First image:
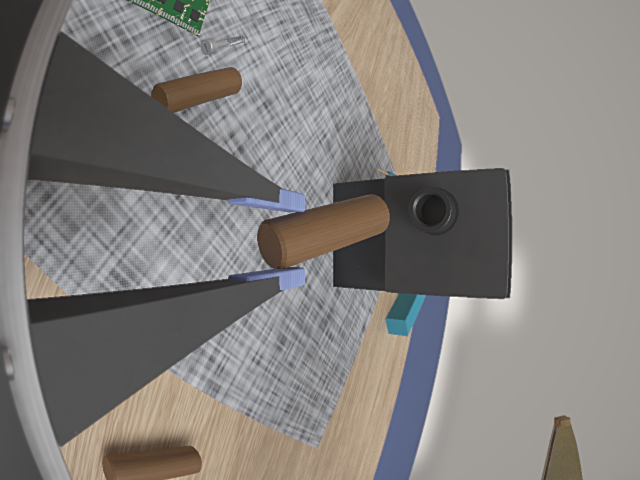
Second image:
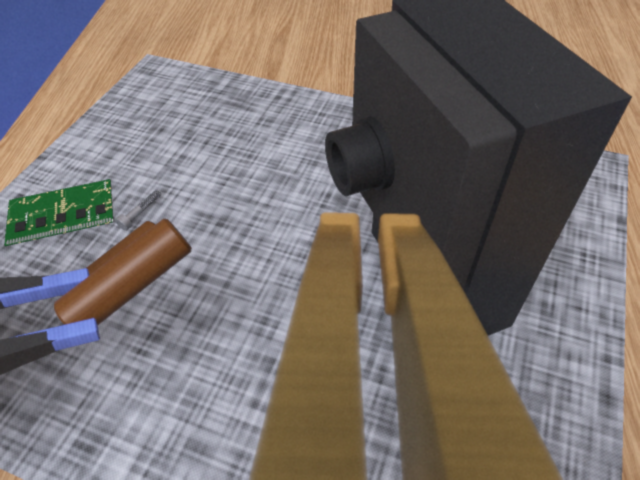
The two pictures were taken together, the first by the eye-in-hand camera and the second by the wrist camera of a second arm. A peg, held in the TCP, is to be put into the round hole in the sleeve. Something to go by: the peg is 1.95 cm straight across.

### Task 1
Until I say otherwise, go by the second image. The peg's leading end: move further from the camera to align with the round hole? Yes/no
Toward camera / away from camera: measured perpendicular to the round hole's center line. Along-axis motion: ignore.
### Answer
yes
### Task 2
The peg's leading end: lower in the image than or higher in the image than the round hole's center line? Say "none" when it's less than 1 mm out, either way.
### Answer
lower
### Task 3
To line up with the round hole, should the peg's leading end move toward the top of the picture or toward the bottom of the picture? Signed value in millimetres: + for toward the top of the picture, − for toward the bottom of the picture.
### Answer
10.0
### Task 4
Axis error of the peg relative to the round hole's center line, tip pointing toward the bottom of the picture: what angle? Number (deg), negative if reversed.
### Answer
-21.5
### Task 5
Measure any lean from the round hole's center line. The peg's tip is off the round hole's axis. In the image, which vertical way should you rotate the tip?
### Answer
Down
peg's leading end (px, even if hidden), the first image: [375, 213]
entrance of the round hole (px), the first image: [429, 209]
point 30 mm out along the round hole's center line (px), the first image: [416, 205]
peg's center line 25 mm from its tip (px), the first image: [338, 224]
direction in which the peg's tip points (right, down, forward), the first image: [0.75, -0.25, 0.61]
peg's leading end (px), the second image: [179, 233]
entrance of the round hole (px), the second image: [337, 164]
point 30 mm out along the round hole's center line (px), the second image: [279, 181]
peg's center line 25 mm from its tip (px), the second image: [134, 268]
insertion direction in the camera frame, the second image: [0.93, -0.30, 0.23]
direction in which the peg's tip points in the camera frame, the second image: [0.76, -0.63, 0.15]
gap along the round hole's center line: 81.6 mm
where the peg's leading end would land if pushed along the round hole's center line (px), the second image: [344, 184]
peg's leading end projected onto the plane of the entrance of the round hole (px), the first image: [422, 222]
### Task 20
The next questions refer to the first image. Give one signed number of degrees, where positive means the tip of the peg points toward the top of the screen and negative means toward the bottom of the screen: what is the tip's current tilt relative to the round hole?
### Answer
18.0
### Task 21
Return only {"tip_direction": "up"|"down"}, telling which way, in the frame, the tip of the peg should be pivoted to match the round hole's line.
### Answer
{"tip_direction": "down"}
